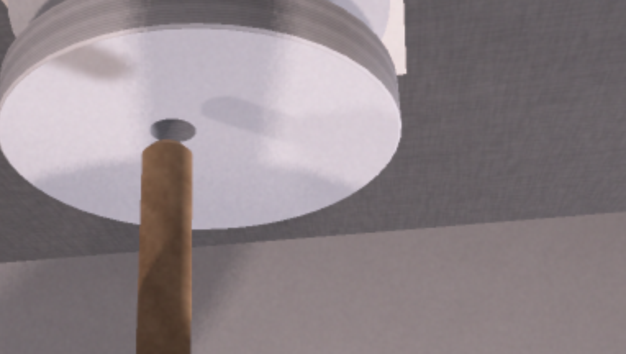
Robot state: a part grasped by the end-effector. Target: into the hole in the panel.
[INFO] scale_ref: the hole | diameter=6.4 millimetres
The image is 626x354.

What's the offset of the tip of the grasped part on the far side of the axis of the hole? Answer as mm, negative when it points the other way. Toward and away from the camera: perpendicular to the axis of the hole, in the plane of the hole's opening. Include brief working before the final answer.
Tip at (167, 148), hole at (172, 131)
Gap along the axis ≈ 8.0 mm
Pushed straight in, it lands at (168, 91)
Its miss has a component of 39.6 px toward the camera
Scale that way ≈ 4.11 px/mm
Offset = 39.6 / 4.11 = 9.6 mm
So: -9.6
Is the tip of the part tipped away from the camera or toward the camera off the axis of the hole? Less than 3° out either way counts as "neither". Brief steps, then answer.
If it were straight, the part would be seen about 61° from end-on
It's seen about 61° from end-on
Its back end leans 61 - 61 = 0°
So: neither
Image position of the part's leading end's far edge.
(167, 156)
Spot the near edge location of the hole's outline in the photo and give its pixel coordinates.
(173, 118)
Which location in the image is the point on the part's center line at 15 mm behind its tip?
(165, 264)
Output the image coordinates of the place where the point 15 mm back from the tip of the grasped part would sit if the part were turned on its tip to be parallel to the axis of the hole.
(165, 264)
